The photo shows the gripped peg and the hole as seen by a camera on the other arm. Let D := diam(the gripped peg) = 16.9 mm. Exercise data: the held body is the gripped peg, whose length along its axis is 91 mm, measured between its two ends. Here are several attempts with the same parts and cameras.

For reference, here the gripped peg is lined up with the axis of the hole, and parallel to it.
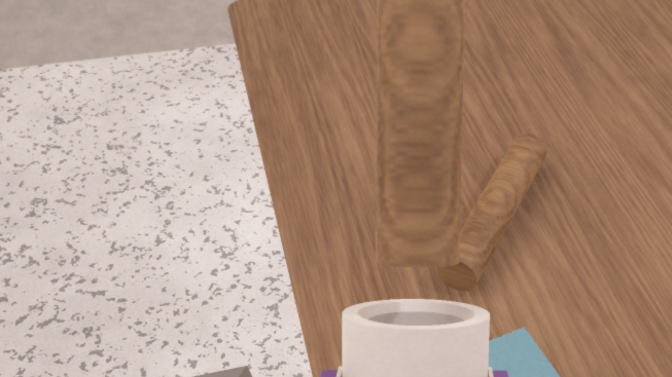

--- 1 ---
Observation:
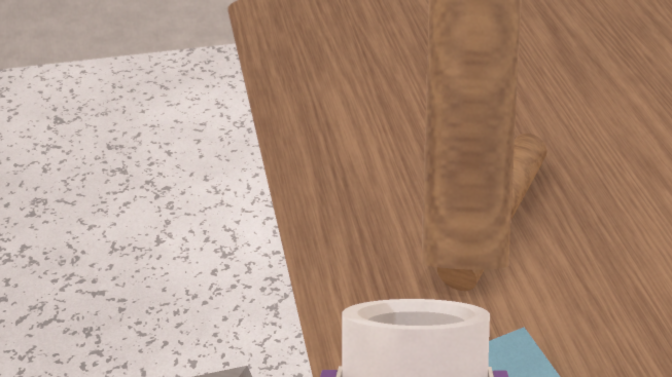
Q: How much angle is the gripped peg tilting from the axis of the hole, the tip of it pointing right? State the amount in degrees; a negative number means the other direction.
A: -1

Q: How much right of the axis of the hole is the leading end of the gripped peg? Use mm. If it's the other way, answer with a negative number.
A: 9.5

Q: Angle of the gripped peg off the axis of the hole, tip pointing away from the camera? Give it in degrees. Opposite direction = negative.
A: -1

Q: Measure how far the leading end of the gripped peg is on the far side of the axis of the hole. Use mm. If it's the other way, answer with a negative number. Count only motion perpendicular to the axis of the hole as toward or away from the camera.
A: -8.0

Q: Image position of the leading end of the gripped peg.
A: [465, 263]

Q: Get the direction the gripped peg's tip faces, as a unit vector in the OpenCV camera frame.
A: [-0.04, 0.99, 0.15]

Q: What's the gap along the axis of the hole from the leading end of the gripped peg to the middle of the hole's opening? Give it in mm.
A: 11.6 mm

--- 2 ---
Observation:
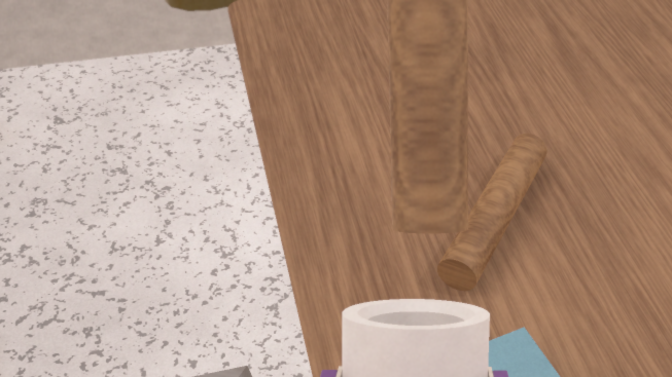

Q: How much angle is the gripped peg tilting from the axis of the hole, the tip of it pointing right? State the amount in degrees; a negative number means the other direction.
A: 2

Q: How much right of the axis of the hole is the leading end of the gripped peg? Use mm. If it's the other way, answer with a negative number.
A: 2.7

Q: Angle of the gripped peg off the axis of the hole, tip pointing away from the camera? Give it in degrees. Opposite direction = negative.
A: 2

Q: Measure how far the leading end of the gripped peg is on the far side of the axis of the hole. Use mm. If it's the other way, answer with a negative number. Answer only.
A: 14.4

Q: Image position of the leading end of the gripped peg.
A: [430, 228]

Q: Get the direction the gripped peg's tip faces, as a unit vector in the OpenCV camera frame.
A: [0.00, 0.98, 0.20]

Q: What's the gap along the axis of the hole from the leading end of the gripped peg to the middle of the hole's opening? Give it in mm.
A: 16.2 mm

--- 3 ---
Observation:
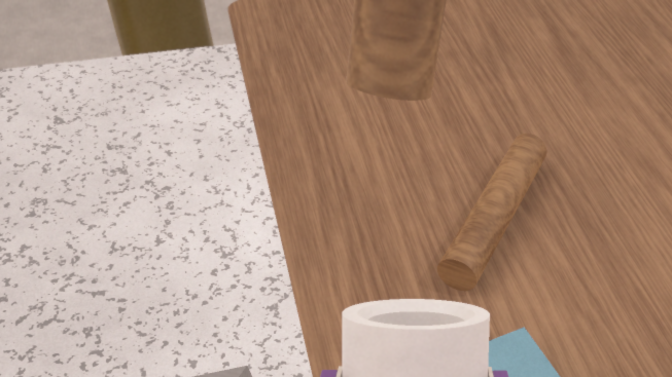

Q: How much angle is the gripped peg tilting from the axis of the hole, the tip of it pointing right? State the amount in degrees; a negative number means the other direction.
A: -7

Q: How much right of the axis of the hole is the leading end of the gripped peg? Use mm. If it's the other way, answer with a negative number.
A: -6.1

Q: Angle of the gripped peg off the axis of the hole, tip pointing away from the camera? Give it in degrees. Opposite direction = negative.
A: 18

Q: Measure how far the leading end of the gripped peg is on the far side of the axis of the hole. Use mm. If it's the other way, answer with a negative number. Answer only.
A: 1.4

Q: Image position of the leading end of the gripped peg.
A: [389, 87]

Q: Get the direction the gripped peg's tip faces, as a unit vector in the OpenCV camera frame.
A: [-0.19, 0.87, 0.45]

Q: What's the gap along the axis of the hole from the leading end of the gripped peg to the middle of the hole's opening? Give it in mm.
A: 45.1 mm

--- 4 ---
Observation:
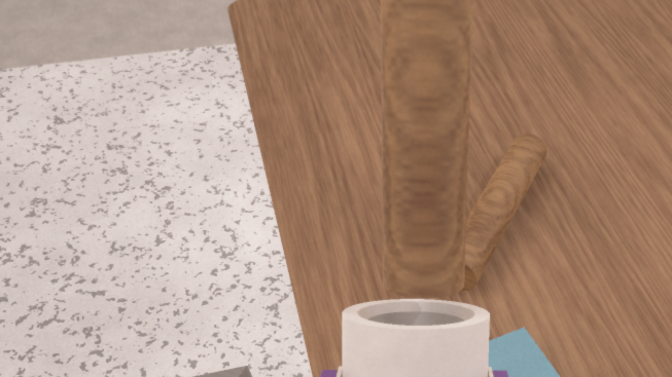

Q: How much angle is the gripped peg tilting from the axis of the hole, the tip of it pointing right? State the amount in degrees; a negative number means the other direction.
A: 0

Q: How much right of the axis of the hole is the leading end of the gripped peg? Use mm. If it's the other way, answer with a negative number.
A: 1.4

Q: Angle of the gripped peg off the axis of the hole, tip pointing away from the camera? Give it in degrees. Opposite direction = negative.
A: 10

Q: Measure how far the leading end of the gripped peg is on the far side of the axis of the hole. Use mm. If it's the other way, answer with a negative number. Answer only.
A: 1.7

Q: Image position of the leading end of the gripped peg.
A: [423, 283]

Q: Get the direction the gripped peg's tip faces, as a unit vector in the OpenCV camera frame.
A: [-0.04, 0.94, 0.33]

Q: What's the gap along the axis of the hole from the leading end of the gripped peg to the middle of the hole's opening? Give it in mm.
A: 5.8 mm
